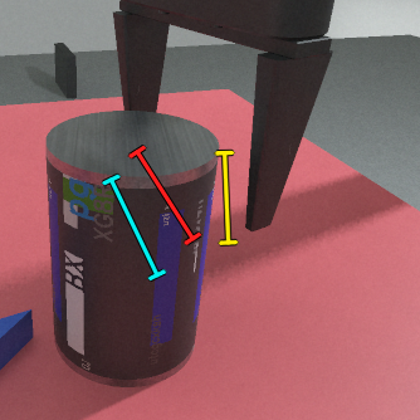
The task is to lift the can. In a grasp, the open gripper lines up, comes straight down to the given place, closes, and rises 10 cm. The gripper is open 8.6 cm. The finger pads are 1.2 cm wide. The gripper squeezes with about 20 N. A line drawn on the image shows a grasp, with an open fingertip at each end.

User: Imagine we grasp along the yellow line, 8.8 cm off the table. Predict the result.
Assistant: It slips out as the fingers close.
